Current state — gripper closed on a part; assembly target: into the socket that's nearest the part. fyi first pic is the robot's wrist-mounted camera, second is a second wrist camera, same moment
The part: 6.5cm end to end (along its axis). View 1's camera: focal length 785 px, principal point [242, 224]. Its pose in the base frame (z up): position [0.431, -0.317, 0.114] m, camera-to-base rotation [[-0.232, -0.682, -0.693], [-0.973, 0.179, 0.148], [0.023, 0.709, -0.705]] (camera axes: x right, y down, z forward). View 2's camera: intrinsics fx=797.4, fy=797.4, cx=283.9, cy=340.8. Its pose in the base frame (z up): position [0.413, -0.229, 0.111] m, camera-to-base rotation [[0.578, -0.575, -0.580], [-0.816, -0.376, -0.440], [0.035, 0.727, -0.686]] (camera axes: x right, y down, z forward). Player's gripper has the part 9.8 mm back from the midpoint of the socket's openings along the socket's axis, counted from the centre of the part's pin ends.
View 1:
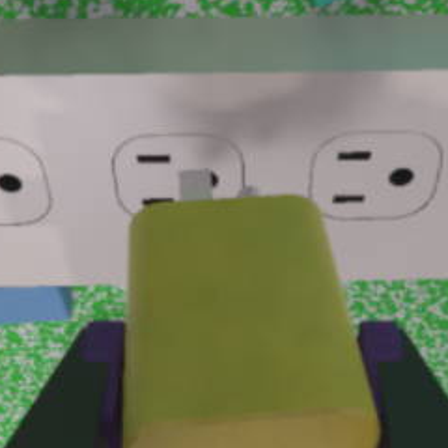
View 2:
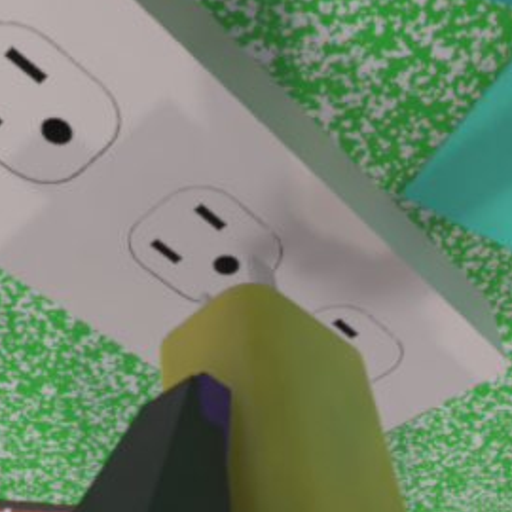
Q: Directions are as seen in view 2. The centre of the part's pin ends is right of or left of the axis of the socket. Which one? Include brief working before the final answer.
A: Tip at [253, 294], socket at [206, 249]
Gap along the axis ≈ 9.8 mm
Pushed straight in, it lands at [253, 262]
Its miss has a component of 47.4 px right
Scale that way ≈ 4.88 px/mm
Offset = 47.4 / 4.88 = 9.7 mm
Answer: Right
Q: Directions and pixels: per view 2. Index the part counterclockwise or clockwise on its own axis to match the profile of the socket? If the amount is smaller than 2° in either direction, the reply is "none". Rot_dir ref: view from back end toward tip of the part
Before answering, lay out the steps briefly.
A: Across its tip, its midline runs from [228, 313] to [280, 274]
Matched to the socket, that would run from [228, 313] to [280, 274]
So it's rolled about 0°
Answer: none
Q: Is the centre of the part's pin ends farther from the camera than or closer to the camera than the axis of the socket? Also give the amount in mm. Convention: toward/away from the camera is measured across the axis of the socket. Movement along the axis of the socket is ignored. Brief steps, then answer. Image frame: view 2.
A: View 2: tip at [253, 294], socket at [206, 249]
View 1: tip at [220, 194], socket at [179, 180]
Let g be the gap along the axis, d the offset away from view 2's camera, and s the offset to the right in view 2
s ≈ 9.7 mm
In view 2 it looks 8.3 mm out along the axis: 0.64 g + 0.76 d - 0.04 s = 8.3
In view 1 it looks 8.6 mm across the axis (right is positive): 0.77 d + 0.64 s = 8.6
Solving: g = 9.9 mm, d = 3.1 mm
Answer: Farther, 3.1 mm
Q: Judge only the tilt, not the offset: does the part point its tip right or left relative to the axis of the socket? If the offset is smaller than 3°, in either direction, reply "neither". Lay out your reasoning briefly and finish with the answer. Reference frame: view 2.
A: Tip at [253, 294]
30 mm back along its center line: [273, 412]
If it were straight, that would be at [255, 413]
The difference has a component of 18.6 px right
At about 5.76 px/mm, that's 18.6 / 5.76 = 3.2 mm
Its back end leans asin(3.2 / 30) = 6° that way, so its tip points left
Answer: Left
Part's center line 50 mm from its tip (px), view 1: [243, 390]
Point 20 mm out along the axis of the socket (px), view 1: [175, 247]
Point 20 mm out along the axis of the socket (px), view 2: [202, 318]
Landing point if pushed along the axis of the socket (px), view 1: [220, 163]
